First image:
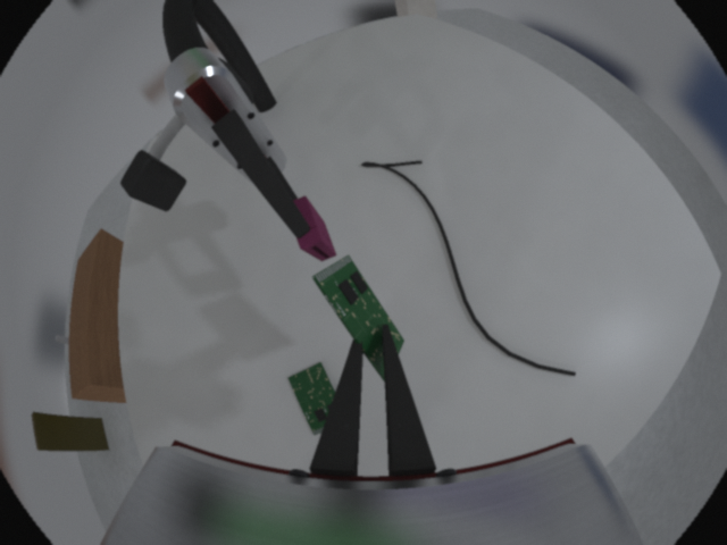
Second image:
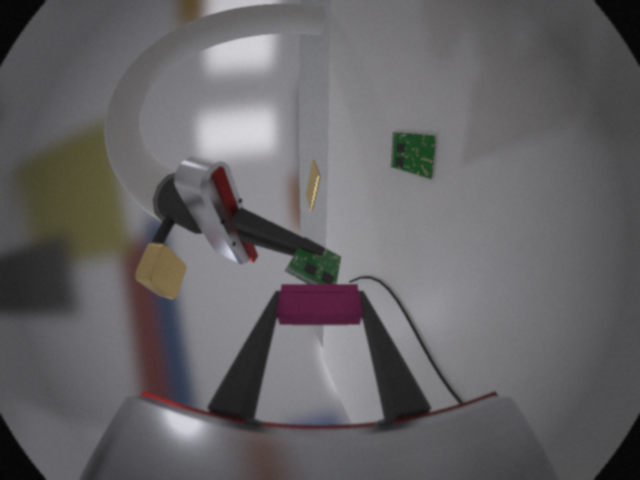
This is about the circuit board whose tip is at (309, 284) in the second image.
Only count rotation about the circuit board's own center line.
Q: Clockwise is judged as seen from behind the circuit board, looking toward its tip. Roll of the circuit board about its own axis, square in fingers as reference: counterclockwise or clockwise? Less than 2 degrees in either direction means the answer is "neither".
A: Counterclockwise
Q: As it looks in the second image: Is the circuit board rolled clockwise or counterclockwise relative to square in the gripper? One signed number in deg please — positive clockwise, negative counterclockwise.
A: +22.7
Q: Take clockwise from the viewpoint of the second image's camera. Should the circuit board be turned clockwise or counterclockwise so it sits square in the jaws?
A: Counterclockwise
